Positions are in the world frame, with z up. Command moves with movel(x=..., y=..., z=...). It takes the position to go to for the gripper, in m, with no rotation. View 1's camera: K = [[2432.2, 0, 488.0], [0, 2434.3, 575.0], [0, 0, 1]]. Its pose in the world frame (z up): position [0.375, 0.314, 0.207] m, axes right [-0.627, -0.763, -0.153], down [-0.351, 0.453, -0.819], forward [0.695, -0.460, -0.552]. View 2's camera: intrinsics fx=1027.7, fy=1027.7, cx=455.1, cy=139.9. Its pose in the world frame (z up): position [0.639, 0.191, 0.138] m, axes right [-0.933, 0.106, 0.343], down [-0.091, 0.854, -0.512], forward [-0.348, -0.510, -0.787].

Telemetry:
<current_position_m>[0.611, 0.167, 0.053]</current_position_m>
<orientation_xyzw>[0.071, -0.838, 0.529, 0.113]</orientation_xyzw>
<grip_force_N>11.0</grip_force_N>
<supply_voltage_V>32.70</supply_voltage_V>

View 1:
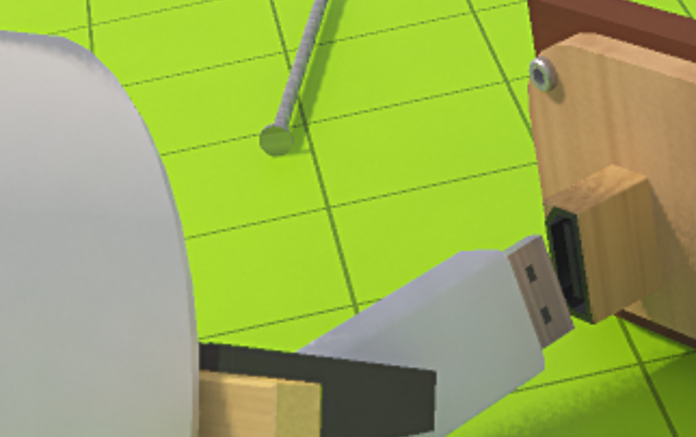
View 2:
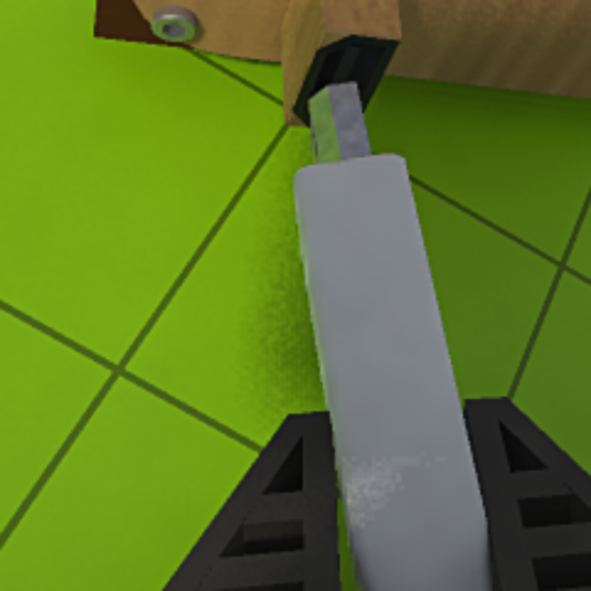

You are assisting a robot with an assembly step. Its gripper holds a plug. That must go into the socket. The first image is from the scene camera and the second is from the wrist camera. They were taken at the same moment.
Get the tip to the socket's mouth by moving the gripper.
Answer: movel(x=0.610, y=0.164, z=0.054)
